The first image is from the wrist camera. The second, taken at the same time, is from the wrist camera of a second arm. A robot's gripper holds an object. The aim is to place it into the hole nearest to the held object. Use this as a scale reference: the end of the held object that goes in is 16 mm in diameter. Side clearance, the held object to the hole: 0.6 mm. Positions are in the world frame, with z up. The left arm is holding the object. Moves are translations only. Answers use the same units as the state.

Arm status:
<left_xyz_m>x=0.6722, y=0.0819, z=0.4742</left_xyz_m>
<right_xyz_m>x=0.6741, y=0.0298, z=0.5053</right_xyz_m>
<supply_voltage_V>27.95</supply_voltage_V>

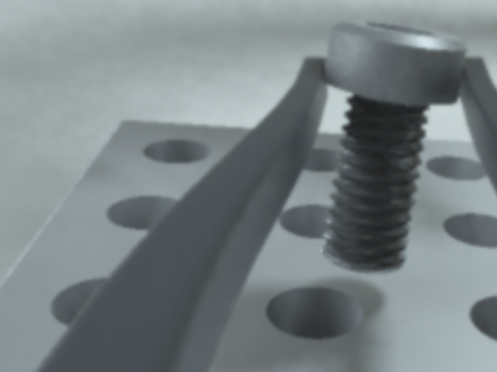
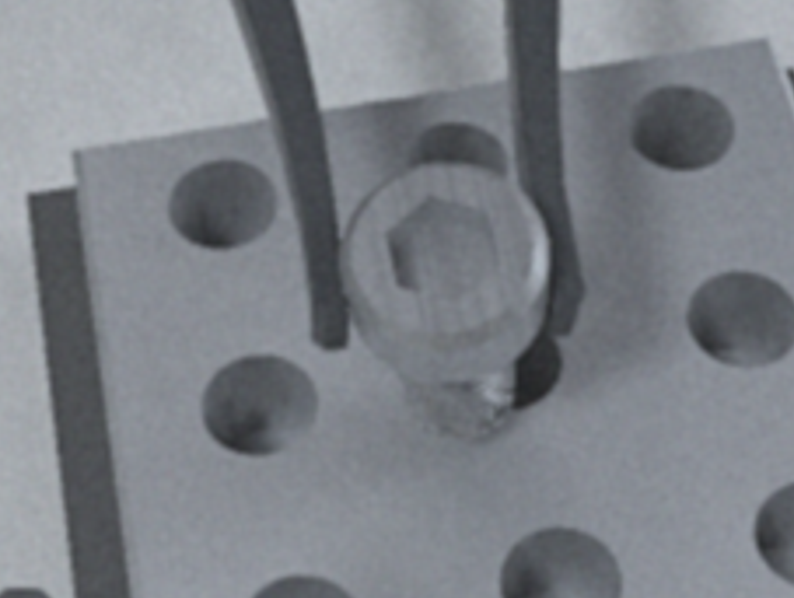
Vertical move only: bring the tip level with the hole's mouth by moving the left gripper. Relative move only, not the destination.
x=0.0000, y=0.0000, z=-0.0068
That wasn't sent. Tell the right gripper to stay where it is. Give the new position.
x=0.6741, y=0.0298, z=0.5053
